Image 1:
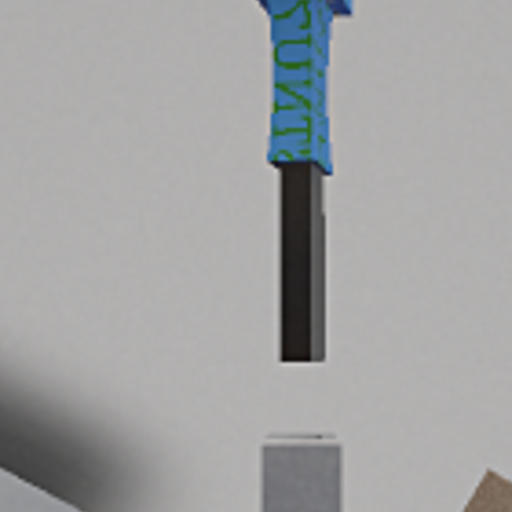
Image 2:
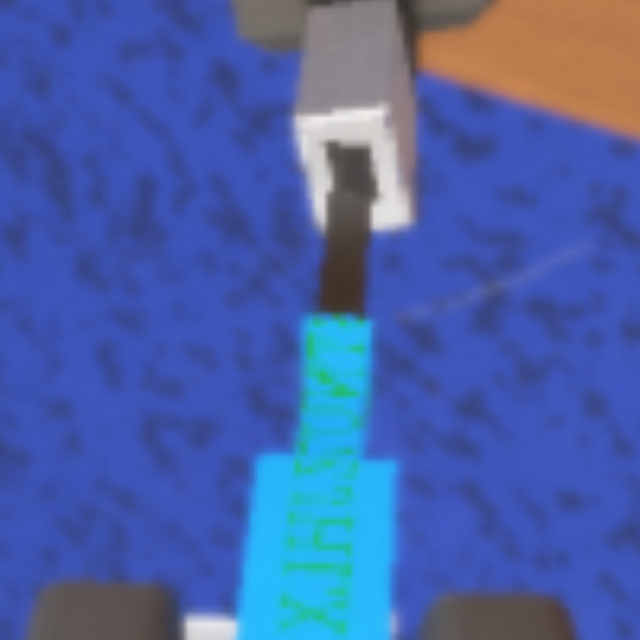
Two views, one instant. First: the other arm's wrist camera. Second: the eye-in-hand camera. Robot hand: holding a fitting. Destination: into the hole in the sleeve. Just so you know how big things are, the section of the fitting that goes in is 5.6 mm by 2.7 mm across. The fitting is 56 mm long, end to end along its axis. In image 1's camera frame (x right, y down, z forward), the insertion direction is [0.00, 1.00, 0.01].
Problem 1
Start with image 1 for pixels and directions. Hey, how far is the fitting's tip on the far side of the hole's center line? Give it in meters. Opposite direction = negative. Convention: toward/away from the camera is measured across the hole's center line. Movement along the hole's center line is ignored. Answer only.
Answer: 0.0000
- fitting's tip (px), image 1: (301, 361)
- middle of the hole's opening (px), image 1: (301, 436)
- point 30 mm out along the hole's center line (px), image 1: (301, 66)
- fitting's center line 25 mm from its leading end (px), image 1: (300, 53)
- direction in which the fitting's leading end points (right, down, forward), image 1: [0.00, 1.00, 0.01]
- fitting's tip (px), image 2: (348, 225)
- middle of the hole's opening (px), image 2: (353, 175)
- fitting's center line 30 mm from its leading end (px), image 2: (323, 544)
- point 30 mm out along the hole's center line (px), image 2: (328, 468)
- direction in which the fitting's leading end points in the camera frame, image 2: [0.08, -0.44, 0.90]
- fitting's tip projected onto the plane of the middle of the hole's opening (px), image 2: (353, 175)
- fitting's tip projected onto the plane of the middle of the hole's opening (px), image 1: (301, 436)
